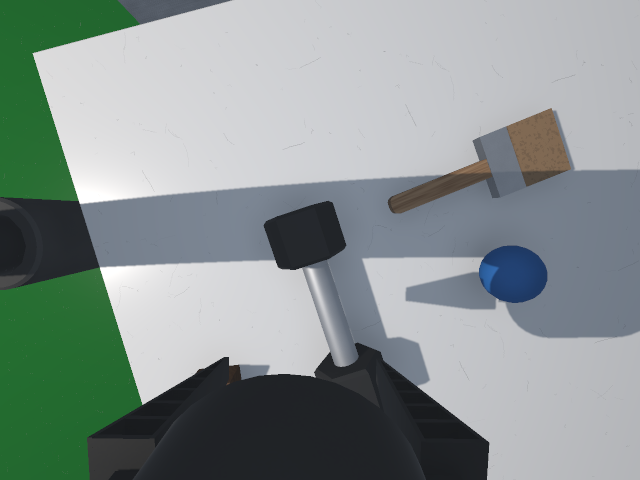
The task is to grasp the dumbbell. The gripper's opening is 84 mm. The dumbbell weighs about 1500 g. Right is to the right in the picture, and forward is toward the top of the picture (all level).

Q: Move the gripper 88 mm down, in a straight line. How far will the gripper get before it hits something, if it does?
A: All the way

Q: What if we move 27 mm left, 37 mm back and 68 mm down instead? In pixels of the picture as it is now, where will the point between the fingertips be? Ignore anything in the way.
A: (274, 367)

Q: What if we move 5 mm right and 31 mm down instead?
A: (312, 344)

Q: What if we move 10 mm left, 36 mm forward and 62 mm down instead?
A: (293, 280)

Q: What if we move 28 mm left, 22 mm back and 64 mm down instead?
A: (272, 351)
